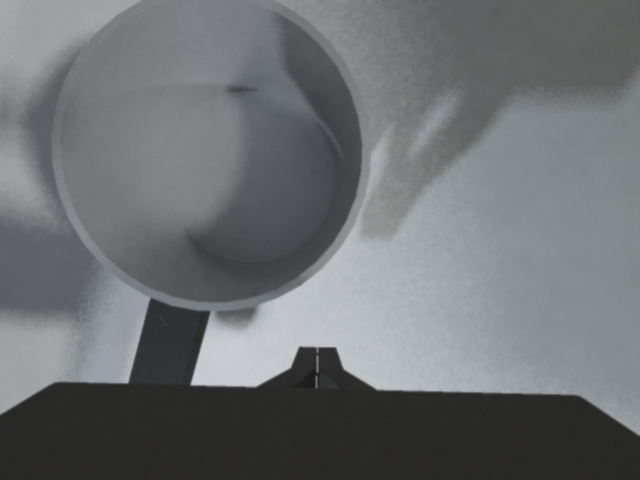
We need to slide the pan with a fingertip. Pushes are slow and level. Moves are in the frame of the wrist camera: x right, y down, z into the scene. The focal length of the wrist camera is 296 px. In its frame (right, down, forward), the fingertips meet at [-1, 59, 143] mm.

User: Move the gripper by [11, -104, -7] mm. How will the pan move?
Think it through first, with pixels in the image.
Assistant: The push goes from [317, 361] to [341, 141].
In the image, it goes mostly up.
The center of mass is at [236, 183]. Projected to the push's height, it's at [225, 177].
The push's line passes right of the center of mass.
Pushing up, right of the center of mass, turns it counterclockwise.
Answer: It slides, and turns counterclockwise by about 40° (seen from above).

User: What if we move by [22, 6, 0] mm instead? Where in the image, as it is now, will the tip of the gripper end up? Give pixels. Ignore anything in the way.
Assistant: [362, 374]

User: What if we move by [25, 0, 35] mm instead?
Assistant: [359, 337]

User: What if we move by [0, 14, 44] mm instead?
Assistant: [317, 355]
